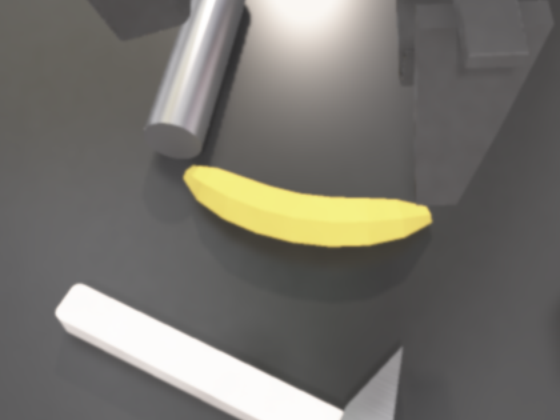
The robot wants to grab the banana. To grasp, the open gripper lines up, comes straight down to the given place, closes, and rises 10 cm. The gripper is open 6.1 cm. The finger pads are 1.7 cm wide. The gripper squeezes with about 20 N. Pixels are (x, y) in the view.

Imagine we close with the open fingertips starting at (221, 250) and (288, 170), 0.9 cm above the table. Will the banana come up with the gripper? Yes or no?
Yes
